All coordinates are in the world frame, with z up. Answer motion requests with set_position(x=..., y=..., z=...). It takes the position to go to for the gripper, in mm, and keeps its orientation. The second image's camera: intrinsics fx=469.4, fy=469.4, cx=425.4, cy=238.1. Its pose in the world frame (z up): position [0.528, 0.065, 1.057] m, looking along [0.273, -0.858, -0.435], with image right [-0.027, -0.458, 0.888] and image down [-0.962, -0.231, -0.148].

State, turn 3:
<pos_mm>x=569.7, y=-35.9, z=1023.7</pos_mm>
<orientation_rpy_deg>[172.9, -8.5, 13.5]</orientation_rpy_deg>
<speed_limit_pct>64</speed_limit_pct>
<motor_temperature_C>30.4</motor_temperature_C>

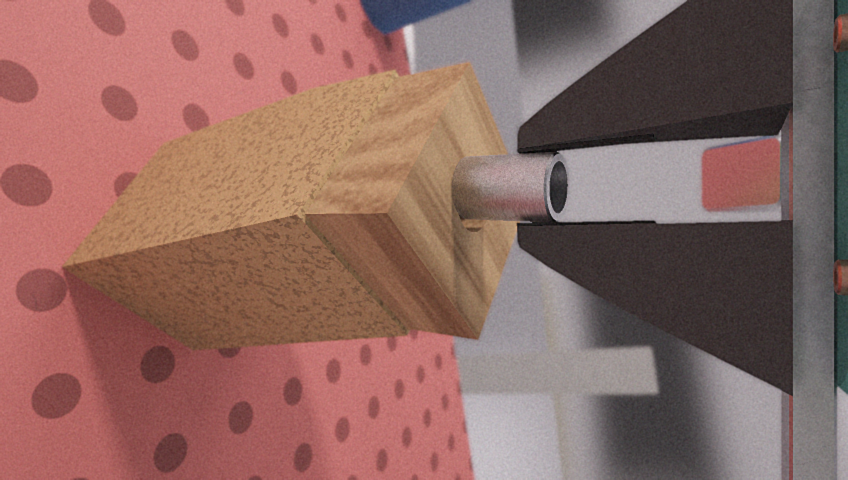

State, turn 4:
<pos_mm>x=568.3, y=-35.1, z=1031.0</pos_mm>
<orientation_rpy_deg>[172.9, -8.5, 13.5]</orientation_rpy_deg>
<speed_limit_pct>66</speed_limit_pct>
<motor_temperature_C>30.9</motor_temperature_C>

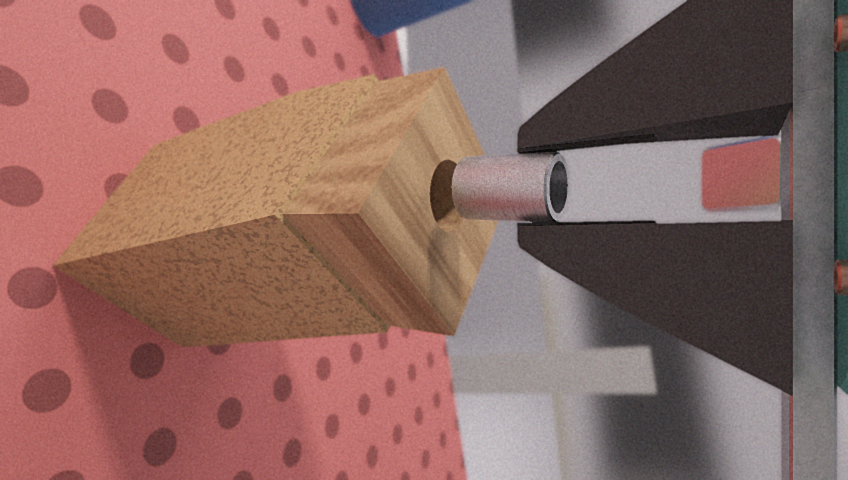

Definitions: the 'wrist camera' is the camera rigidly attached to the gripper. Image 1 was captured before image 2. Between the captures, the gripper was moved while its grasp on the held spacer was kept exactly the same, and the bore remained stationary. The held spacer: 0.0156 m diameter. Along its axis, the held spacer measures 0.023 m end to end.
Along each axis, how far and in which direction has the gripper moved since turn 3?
x=-1.4, y=0.8, z=7.3
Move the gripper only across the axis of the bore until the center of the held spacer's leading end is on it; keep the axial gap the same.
set_position(x=567.8, y=-39.5, z=1031.3)
